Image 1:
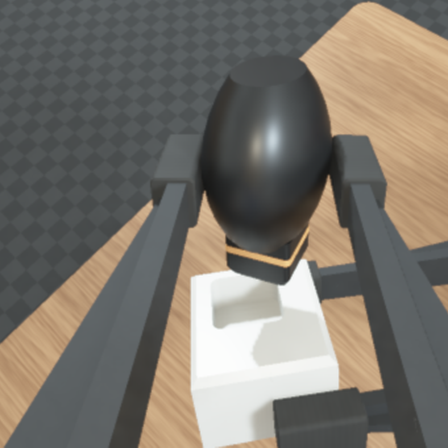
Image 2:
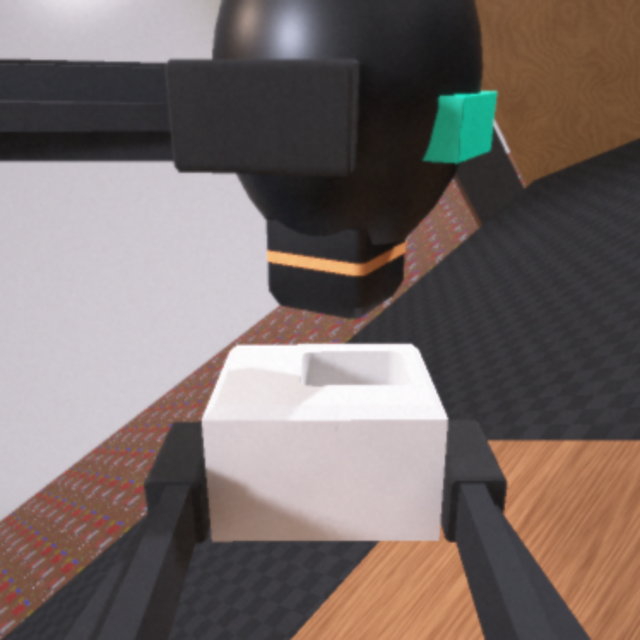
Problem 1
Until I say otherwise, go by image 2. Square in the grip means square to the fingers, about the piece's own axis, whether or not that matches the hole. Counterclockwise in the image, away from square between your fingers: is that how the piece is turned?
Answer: No

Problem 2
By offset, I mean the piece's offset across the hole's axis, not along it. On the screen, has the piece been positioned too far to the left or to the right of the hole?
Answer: It has been positioned too far to the left.

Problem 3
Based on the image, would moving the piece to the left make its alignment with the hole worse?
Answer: Yes

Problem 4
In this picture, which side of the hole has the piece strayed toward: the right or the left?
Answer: It has strayed toward the left.

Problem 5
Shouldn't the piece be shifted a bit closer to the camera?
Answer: No

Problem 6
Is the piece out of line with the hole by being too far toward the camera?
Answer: Yes

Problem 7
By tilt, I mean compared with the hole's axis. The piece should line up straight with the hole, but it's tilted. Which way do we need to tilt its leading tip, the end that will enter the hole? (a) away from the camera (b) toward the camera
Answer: b

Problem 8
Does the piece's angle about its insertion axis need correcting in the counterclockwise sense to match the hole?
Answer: Yes.
